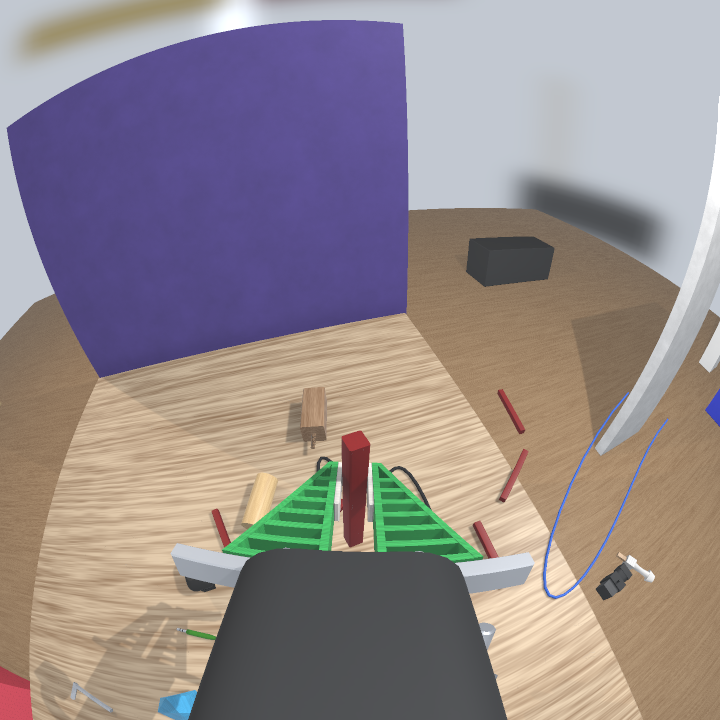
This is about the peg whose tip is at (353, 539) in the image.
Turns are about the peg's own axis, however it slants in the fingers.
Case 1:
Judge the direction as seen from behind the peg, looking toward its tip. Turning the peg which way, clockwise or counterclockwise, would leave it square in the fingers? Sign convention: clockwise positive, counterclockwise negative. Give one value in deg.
27

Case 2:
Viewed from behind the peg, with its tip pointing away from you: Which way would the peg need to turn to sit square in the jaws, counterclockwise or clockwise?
Clockwise

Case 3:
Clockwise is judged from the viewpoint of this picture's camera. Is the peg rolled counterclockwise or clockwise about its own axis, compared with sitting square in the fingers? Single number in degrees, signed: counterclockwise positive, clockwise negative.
27
